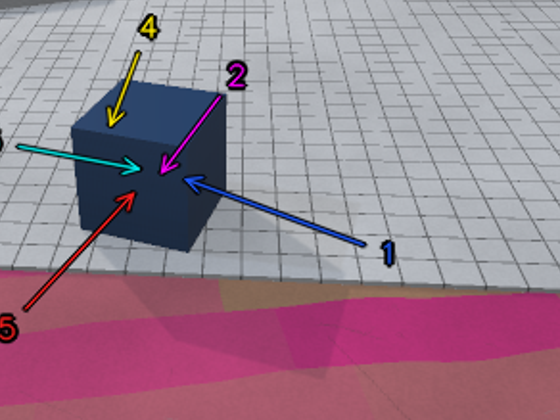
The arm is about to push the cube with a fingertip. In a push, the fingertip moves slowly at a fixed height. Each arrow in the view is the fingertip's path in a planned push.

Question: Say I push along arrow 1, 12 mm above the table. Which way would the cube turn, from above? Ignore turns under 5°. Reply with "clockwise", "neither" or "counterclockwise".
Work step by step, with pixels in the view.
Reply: The push goes from (363, 244) to (186, 179).
In the view, it goes mostly left.
The center of mass is at (153, 161). Projected to the push's height, it's at (153, 167).
The push's line passes through the center of mass.
Pushing left, through the center of mass, slides it with almost no turn.
Answer: neither
